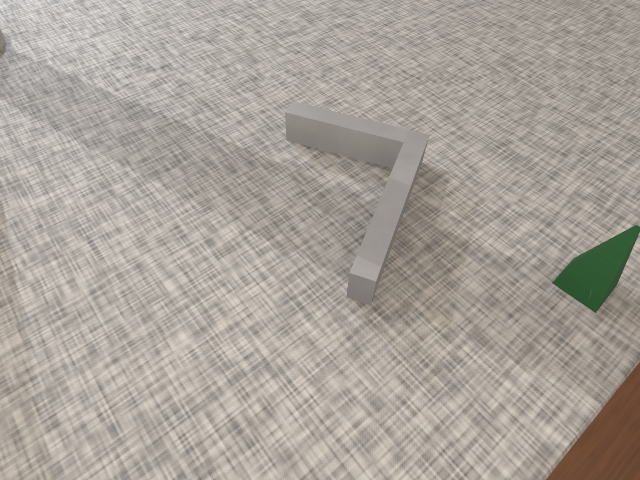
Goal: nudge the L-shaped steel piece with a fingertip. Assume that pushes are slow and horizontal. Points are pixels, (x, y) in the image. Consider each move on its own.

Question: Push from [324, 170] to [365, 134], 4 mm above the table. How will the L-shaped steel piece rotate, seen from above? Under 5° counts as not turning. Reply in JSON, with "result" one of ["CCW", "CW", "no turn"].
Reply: {"result": "CW"}

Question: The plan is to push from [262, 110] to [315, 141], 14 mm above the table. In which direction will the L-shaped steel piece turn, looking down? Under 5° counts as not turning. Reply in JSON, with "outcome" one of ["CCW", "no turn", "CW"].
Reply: {"outcome": "no turn"}
